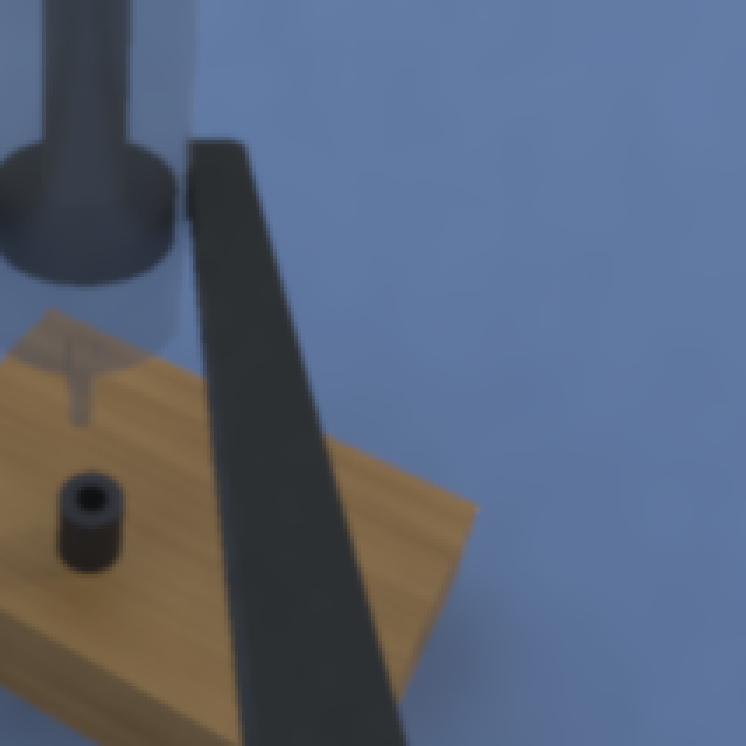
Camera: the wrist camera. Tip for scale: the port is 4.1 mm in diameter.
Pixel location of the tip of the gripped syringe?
[80, 418]
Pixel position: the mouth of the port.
[91, 498]
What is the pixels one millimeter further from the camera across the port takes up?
6.7
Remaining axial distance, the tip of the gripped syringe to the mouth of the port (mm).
11.4 mm
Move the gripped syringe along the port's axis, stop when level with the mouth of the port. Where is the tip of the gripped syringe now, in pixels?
[77, 481]
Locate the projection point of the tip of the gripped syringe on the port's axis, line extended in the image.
[94, 436]
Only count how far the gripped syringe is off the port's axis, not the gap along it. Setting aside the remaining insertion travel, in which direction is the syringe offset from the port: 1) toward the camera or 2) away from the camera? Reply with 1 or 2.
2
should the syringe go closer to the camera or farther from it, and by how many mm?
closer to the camera, 2.5 mm
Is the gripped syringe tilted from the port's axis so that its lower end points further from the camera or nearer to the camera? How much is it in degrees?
Nearer, 6°
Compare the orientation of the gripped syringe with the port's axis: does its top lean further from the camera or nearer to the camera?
Further
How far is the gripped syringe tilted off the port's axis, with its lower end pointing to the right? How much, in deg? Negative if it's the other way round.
1
